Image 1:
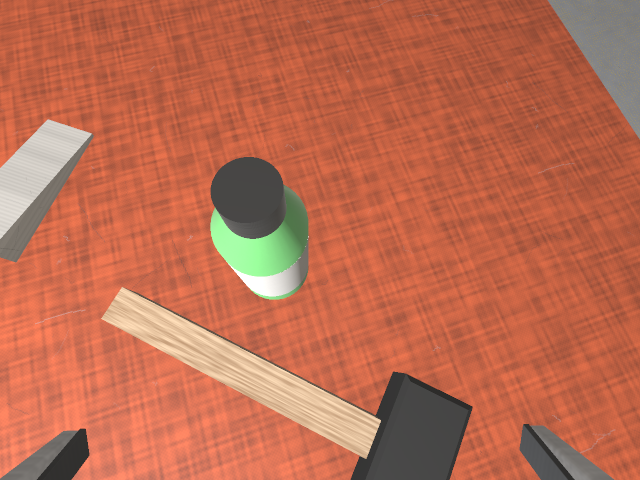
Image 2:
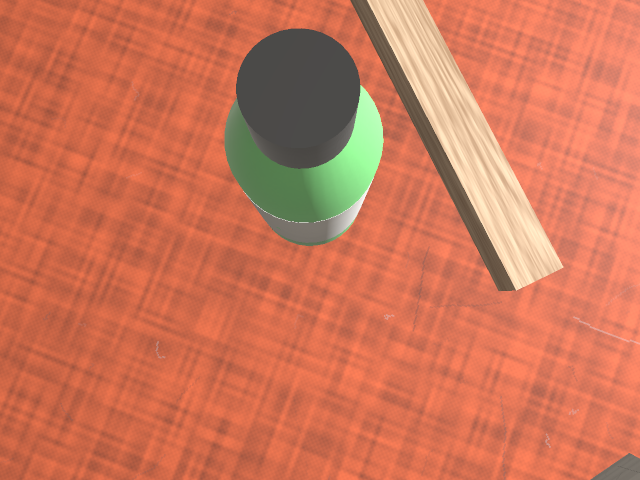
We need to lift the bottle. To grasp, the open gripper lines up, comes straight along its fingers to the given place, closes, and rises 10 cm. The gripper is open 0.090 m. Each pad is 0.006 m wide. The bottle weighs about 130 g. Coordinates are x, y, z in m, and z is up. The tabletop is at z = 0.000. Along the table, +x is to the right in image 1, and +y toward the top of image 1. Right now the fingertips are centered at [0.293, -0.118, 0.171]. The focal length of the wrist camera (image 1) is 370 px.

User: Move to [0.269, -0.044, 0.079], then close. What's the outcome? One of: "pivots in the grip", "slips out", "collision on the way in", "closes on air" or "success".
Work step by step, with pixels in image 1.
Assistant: Open fingertips: [173, 236] and [351, 237]
Their height above the table: 0.079 m
Way in: clear.
The fingers overlap it by 0.027 m from their tips.
Width at the pads: 0.046 m
Once gripped, the pads press on it head-on.
Weight: about 130 g
Center of mass: [267, 244]
The pads can hold that.
Answer: success
